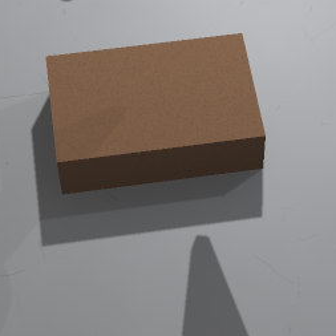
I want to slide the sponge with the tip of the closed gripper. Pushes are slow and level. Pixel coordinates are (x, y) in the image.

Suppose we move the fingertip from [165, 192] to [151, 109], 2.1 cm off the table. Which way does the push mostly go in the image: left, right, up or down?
up

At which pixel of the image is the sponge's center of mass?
[153, 112]

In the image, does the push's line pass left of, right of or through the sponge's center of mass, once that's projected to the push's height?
Through it

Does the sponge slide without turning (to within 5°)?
Yes.
